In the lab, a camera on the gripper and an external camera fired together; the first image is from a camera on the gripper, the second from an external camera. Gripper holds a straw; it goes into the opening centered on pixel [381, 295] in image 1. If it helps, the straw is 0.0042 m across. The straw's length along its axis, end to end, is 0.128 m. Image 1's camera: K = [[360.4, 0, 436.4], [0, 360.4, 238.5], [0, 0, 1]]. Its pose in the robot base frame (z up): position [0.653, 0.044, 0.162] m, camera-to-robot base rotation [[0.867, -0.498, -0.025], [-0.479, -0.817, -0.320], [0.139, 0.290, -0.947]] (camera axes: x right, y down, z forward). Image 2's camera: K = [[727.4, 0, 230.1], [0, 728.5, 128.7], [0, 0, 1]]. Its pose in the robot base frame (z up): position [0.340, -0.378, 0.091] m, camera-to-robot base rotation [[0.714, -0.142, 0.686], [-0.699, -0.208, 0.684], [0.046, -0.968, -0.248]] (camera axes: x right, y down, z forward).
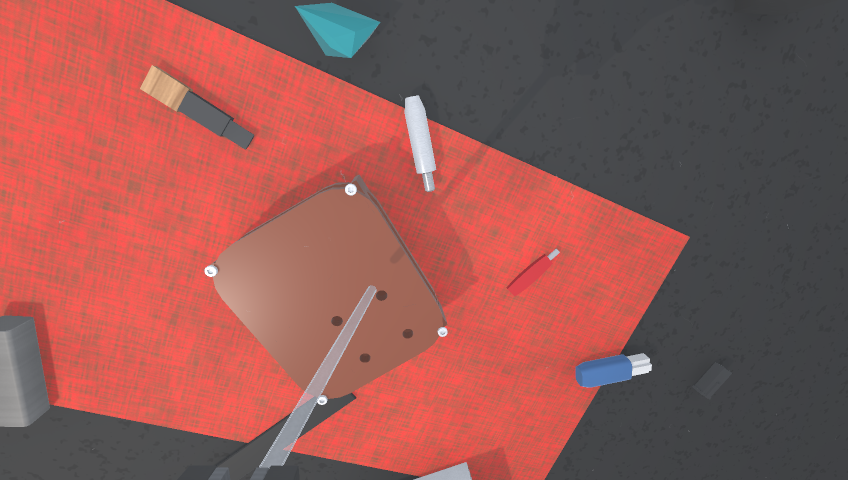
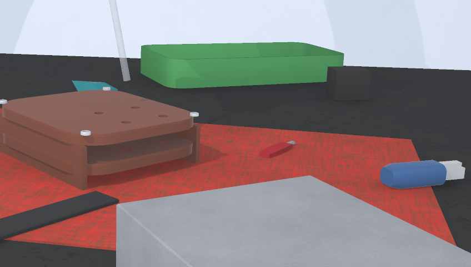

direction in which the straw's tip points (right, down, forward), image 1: [0.05, -0.25, 0.97]
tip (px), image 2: (127, 80)
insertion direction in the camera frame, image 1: [-0.14, -0.29, 0.95]

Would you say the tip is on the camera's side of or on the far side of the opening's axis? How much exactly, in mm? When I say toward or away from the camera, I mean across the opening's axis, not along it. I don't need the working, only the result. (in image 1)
camera's side, 10 mm

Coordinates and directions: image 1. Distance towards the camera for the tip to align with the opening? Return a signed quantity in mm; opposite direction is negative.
-10
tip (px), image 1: (371, 289)
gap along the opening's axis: 15 mm

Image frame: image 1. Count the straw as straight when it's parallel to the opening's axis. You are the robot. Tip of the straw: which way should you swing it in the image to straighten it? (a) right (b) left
b
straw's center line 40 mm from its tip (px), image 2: (115, 16)

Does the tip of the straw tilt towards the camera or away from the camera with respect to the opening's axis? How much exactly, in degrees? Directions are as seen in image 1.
away, 2°
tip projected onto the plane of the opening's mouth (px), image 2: (126, 103)
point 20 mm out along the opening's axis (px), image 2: (135, 75)
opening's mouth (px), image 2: (135, 107)
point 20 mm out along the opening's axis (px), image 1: (381, 314)
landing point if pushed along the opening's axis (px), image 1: (372, 277)

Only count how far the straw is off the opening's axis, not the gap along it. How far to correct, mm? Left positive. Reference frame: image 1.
-5 mm

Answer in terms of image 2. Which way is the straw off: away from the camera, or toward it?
away

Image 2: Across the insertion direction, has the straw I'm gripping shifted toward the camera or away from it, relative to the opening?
It has shifted away from the camera.
